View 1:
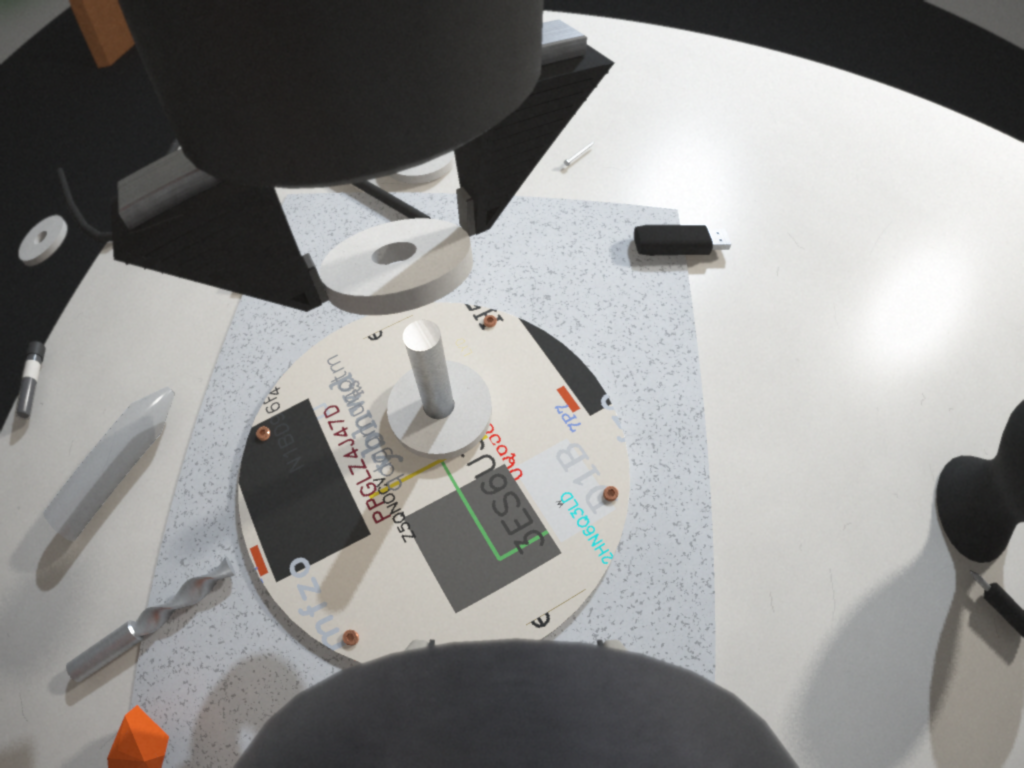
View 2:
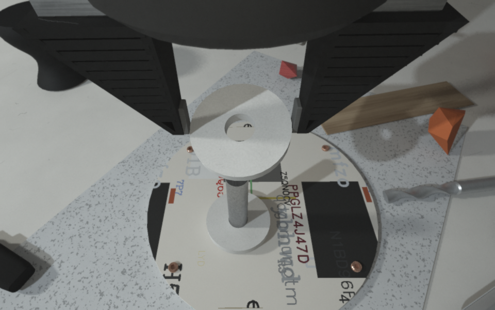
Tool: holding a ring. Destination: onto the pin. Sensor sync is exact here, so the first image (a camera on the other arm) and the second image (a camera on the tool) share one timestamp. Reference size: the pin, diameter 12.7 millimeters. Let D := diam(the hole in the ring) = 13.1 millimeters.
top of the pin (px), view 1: x=421, y=334
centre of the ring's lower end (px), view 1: x=398, y=272
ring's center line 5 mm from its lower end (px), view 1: x=394, y=257
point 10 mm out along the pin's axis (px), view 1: x=417, y=317
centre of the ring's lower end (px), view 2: x=241, y=133
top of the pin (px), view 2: x=236, y=176
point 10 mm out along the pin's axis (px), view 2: x=236, y=165
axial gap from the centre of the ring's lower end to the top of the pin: 34 mm
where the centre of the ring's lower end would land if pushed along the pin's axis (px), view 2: x=241, y=176
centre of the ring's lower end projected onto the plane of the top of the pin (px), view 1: x=414, y=338
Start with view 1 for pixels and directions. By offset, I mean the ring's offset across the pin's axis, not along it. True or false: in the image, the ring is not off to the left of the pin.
False
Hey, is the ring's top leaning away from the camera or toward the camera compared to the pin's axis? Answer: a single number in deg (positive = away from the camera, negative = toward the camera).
19
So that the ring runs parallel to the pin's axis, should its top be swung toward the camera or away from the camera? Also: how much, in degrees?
toward, 19°
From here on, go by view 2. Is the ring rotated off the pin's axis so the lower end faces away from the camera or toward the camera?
away
